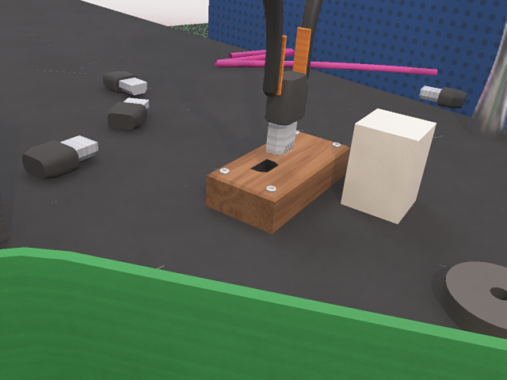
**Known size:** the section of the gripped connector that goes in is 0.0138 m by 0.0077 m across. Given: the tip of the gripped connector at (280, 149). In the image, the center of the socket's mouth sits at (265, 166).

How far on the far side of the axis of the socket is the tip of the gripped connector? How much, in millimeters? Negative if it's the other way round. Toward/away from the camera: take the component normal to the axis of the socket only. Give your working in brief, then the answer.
Bottom at (280, 149), socket at (265, 166)
Gap along the axis ≈ 10.3 mm
Pushed straight in, it lands at (278, 170)
Its miss has a component of 3.0 px towards the camera
Scale that way ≈ 0.95 px/mm
Offset = 3.0 / 0.95 = 3.2 mm
So: -3.2
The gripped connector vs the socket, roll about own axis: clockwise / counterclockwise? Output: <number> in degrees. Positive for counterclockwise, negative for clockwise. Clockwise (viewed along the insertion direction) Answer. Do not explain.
3
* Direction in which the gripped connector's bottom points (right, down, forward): [-0.09, 0.89, 0.45]
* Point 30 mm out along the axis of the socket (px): (271, 103)
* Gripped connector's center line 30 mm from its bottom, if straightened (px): (287, 83)
